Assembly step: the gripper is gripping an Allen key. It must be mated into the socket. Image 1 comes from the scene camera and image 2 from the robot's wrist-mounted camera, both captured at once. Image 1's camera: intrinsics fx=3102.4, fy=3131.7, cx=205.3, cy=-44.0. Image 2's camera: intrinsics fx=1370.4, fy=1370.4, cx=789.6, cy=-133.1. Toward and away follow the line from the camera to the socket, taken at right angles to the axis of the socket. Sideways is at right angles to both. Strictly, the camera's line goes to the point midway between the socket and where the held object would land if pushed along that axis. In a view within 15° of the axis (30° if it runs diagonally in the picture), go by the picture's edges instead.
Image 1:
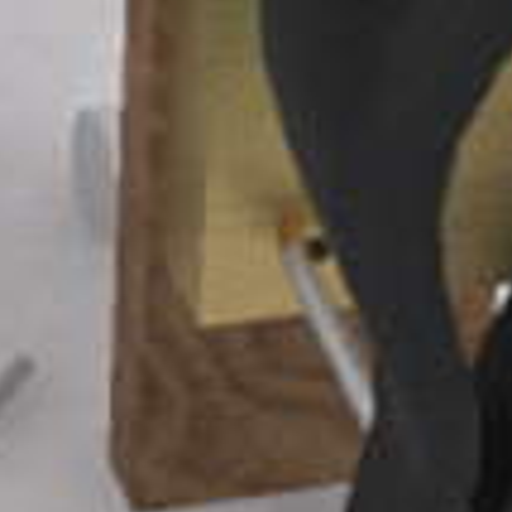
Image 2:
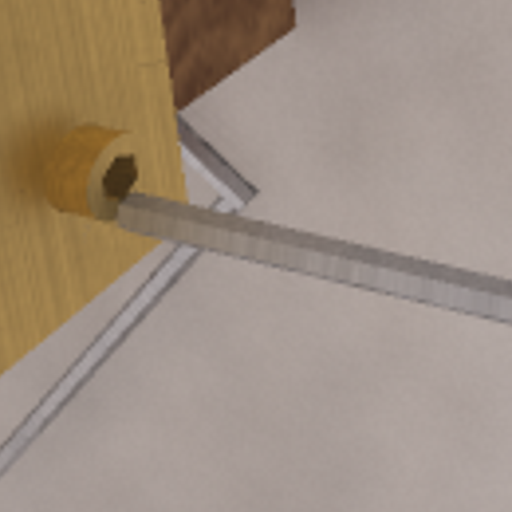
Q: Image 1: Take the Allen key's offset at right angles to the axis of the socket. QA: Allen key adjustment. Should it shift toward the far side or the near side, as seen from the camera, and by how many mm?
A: Far side, 1.5 mm
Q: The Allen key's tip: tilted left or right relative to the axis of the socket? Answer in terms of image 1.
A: Right
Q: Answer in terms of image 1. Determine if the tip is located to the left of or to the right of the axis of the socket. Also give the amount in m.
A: Left, 0.0026 m
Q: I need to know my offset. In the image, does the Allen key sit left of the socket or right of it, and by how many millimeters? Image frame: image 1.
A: Left of it, 2.6 mm
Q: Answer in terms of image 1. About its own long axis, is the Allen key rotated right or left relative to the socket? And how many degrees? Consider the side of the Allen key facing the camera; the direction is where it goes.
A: Hard to tell from this view: probably between 1° left and 32° right. I'd look again from closer, or from another side.
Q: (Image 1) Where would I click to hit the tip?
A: [292, 254]
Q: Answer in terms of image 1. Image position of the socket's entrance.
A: [317, 250]
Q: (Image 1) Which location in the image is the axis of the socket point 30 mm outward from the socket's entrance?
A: [411, 406]
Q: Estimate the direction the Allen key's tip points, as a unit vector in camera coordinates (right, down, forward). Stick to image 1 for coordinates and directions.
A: [-0.26, -0.48, 0.84]
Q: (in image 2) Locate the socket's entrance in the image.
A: [120, 177]
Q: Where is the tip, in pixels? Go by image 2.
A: [127, 210]
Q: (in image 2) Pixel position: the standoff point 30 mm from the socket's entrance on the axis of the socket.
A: [463, 255]
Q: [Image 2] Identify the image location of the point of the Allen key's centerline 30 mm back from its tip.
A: [473, 293]
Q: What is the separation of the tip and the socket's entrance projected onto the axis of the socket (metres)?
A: 0.0002 m
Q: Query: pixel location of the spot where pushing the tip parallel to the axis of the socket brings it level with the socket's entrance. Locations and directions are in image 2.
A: [125, 209]
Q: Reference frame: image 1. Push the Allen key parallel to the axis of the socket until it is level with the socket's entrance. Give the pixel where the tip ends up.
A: [292, 253]
